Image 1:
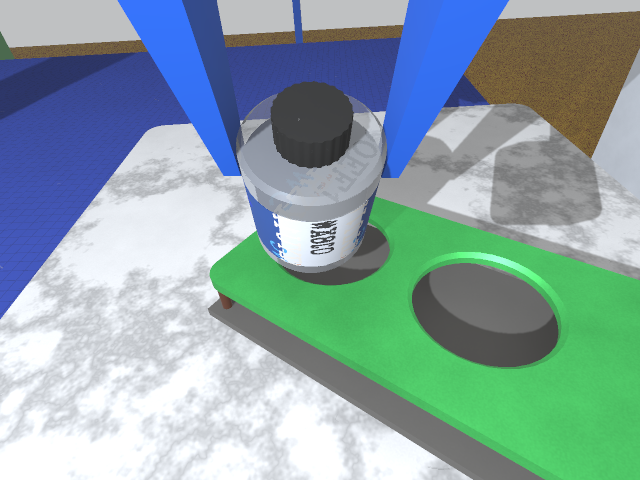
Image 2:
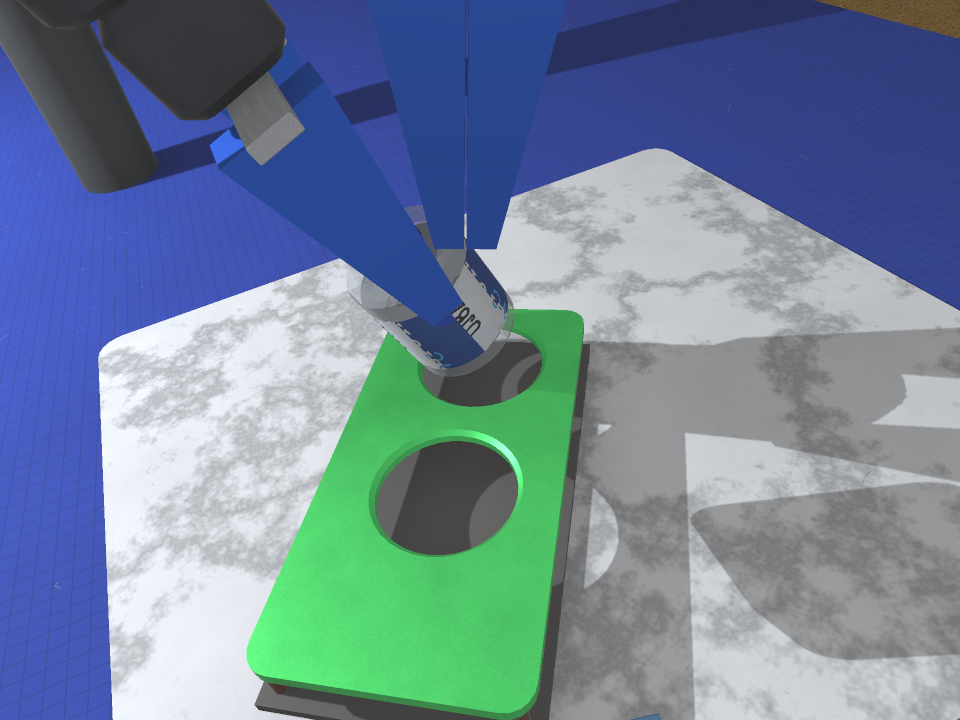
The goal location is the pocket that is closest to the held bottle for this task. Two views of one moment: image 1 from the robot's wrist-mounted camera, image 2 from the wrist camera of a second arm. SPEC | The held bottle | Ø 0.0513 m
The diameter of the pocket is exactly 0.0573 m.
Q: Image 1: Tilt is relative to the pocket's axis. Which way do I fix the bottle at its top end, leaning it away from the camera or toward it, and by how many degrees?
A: Away from the camera, 24°

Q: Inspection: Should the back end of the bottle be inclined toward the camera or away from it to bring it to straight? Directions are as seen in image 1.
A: The back end should be inclined 24° away from the camera.

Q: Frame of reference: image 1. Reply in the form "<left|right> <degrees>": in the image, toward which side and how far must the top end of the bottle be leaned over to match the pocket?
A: left 3

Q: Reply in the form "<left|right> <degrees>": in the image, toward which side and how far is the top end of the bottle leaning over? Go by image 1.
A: right 3

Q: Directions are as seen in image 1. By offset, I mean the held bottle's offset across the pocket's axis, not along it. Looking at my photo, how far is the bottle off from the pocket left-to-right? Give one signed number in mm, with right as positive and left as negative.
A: -9.8 mm

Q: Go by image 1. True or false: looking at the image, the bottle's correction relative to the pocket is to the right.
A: True

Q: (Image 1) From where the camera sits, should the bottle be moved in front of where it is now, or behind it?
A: behind

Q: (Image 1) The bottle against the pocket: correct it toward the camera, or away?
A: away
